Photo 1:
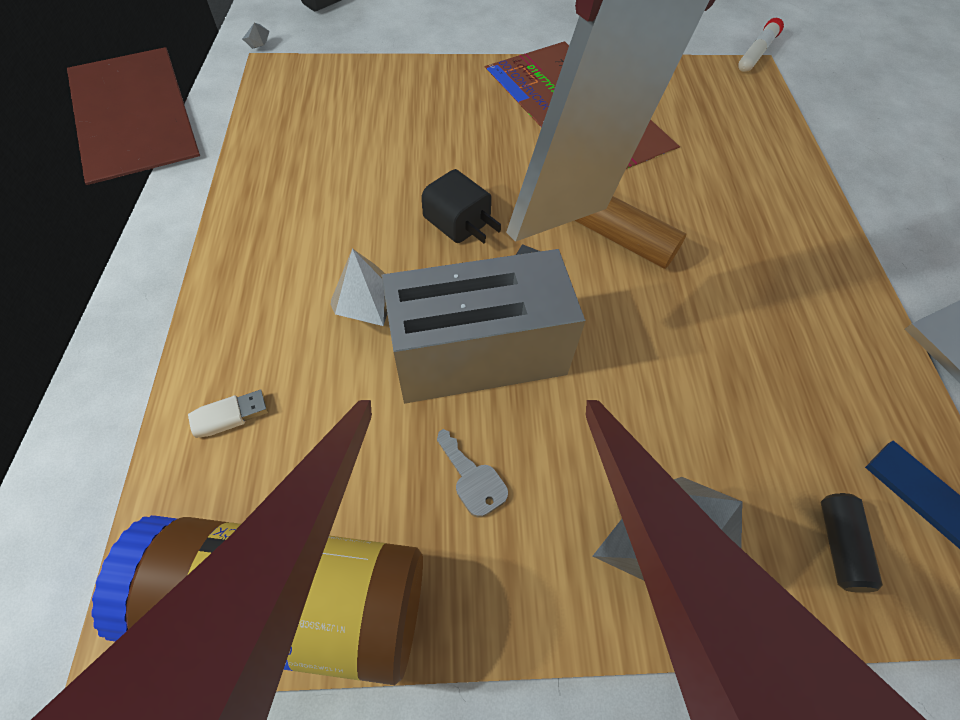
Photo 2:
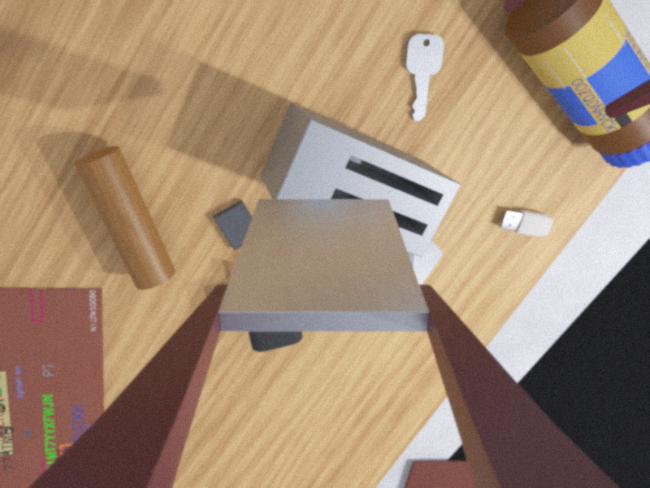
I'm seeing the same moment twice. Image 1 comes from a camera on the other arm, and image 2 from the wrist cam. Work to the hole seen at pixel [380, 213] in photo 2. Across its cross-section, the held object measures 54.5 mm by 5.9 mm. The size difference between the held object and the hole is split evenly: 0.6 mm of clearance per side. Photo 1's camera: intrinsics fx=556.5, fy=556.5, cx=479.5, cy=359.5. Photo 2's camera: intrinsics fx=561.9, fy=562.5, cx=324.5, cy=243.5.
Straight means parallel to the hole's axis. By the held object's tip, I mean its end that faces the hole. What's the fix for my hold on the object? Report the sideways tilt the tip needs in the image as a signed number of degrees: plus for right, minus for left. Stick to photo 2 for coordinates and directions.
-13°
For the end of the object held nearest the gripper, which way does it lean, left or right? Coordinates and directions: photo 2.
left
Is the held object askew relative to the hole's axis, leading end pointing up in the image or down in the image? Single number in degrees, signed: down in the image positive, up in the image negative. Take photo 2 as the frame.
+1
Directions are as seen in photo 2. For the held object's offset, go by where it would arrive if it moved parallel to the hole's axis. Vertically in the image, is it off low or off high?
High
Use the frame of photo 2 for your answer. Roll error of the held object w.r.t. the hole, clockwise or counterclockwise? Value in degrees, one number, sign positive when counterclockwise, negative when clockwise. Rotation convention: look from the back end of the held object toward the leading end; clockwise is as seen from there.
+25
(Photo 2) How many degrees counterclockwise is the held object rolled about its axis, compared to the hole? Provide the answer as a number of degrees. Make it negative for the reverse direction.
+25
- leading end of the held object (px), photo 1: [558, 220]
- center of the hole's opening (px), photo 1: [458, 286]
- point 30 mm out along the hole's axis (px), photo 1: [458, 242]
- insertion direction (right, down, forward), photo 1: [-0.03, 0.51, 0.86]
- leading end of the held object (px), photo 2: [323, 205]
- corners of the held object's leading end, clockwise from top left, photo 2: [259, 198], [388, 199], [387, 212], [259, 212]
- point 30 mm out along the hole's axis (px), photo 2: [401, 234]
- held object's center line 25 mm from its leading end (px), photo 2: [323, 225]
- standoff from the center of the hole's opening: 36.1 mm
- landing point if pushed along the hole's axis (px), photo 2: [306, 181]
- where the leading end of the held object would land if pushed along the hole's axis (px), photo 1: [547, 275]
